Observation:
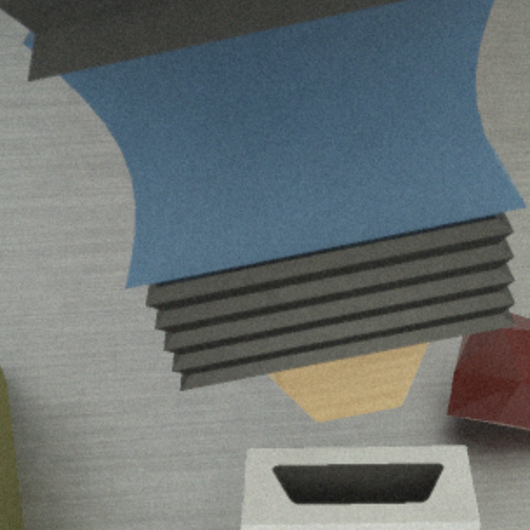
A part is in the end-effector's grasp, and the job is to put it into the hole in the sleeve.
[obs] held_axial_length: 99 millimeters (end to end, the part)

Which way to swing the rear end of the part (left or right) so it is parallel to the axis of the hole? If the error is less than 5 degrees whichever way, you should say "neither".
right
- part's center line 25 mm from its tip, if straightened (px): (359,282)
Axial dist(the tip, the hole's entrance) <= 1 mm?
no
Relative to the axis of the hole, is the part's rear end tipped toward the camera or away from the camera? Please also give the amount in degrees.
1 degree away
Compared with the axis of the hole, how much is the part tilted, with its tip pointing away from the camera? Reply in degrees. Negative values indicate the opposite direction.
-1
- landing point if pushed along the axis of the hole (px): (356,446)
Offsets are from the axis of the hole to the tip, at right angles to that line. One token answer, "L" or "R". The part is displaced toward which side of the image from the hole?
L
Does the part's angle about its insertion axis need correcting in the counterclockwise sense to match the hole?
No.
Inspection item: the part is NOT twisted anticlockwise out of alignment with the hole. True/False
False
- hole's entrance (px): (359,483)
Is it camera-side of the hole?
No.
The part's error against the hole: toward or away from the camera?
Away
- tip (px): (357,403)
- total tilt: 10 degrees
